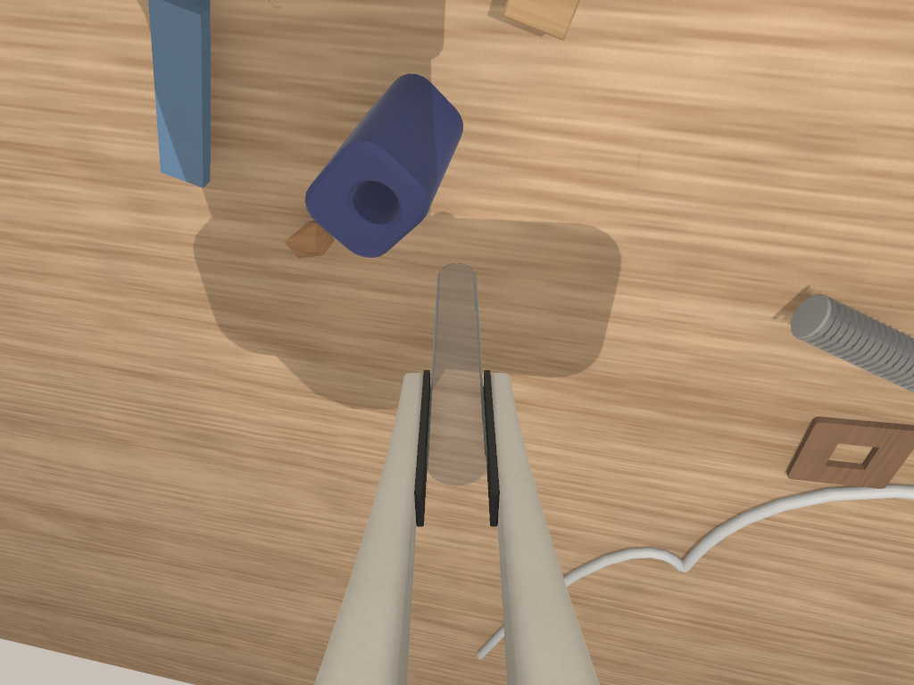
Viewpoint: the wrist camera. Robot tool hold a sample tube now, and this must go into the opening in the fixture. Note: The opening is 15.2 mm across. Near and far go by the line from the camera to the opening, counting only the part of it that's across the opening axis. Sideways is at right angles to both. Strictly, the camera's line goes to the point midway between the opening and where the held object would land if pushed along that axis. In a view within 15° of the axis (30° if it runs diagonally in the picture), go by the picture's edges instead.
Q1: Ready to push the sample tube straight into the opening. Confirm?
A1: No. Tilt the sample tube's tail end 7° to the left and 12° further from the camera, pivoting on its leading end. Shift the sample tube 33.2 mm to the left and 8.7 mm nearer to the camera. Then guide it straight in.
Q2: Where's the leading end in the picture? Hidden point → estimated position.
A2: [457, 279]
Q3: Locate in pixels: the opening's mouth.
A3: [374, 205]
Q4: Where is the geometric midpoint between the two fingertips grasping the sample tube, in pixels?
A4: [456, 385]
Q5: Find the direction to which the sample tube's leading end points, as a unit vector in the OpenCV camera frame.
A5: [0.00, -0.57, 0.82]
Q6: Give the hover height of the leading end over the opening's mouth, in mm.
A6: 5.7 mm
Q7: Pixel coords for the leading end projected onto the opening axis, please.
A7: [369, 214]
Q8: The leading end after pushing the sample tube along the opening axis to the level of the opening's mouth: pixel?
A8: [460, 269]
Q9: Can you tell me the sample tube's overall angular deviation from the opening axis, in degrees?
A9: 14°
